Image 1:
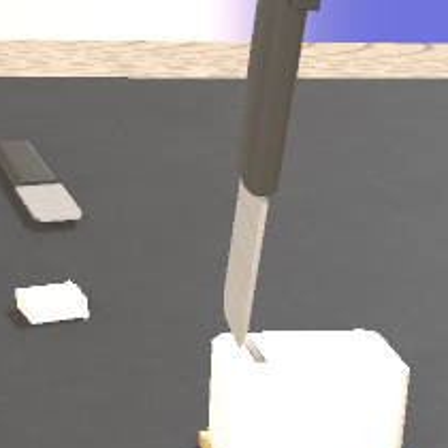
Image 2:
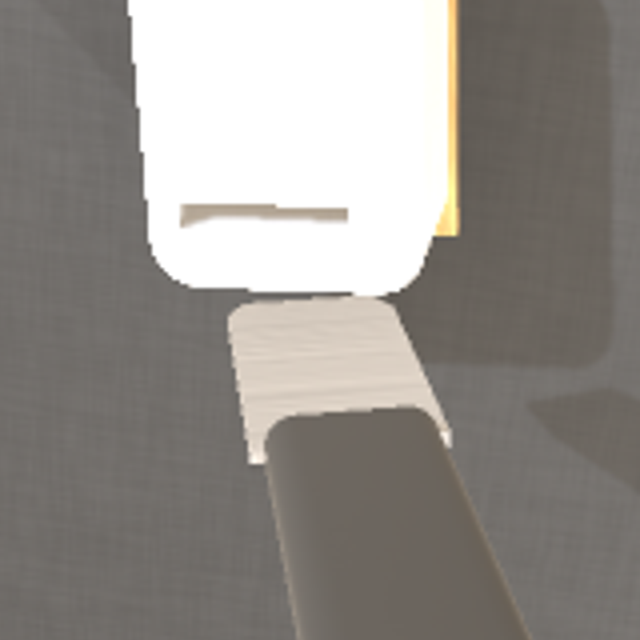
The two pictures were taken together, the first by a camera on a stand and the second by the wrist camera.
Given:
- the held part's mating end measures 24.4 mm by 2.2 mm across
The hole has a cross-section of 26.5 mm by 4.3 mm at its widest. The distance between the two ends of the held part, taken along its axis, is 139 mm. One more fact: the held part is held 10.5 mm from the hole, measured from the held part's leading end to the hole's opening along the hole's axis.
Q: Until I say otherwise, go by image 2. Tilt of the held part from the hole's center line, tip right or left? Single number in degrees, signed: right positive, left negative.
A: -15.1
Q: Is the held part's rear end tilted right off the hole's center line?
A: Yes
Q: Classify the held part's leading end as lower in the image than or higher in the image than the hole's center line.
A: Lower
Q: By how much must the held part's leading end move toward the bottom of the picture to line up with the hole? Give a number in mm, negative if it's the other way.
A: -10.1
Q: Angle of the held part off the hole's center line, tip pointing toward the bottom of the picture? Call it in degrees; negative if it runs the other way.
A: 0.5
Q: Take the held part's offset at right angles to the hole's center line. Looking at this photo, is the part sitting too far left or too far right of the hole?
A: It's sitting too far right.
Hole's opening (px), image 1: [253, 349]
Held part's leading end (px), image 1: [232, 331]
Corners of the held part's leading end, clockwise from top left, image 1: [224, 315], [227, 314], [241, 347], [238, 347]
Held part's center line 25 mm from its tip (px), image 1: [241, 271]
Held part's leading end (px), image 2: [306, 302]
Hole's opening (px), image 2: [263, 218]
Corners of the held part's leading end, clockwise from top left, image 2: [242, 303], [369, 295], [369, 302], [243, 310]
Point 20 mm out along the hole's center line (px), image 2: [236, 254]
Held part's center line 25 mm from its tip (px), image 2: [323, 355]
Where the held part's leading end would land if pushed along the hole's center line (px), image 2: [318, 282]
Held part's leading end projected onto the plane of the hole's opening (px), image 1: [231, 359]
